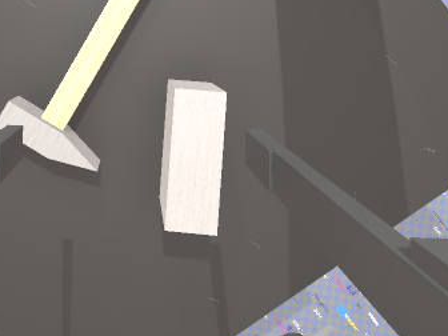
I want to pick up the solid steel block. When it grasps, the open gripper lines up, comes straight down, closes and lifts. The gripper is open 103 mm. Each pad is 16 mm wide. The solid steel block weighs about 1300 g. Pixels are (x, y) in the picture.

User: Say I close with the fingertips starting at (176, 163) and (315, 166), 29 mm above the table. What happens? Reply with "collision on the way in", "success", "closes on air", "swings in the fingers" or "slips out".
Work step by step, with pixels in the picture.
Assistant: Way in: a finger hits the solid steel block at (177, 183).
Answer: collision on the way in
